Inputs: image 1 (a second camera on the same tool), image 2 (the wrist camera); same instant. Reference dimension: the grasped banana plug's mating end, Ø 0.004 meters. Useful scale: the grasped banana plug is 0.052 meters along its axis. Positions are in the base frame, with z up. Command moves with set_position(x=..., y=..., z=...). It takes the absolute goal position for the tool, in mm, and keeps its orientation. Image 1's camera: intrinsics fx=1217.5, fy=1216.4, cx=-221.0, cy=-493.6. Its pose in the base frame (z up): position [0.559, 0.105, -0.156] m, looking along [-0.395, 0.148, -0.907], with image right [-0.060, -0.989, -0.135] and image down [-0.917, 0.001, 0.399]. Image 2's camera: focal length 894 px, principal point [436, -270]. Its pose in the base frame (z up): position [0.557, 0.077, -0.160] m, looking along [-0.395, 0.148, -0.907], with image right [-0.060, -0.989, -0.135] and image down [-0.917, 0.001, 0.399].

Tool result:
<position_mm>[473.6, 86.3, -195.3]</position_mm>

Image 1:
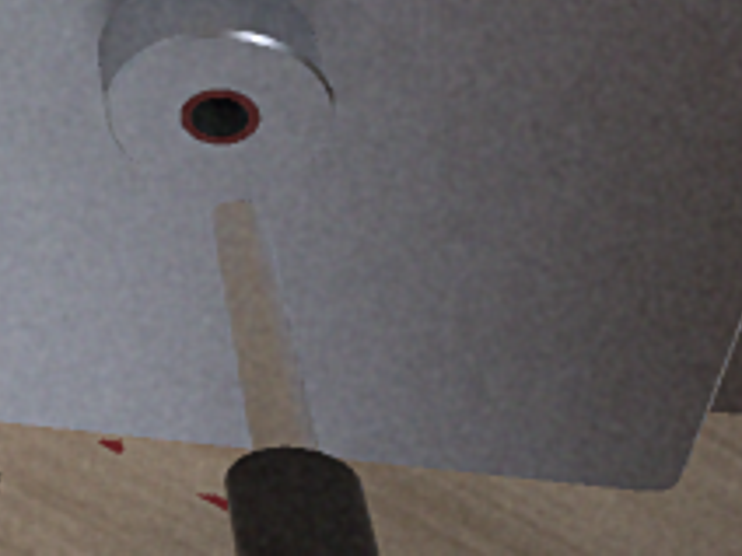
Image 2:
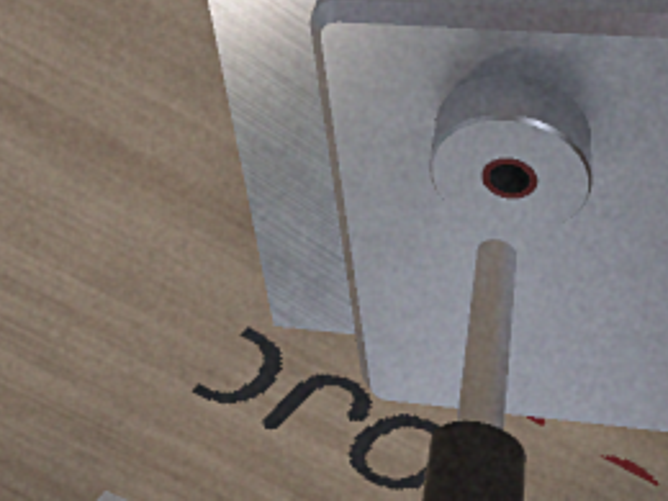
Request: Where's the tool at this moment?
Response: [473.6, 86.3, -195.3]
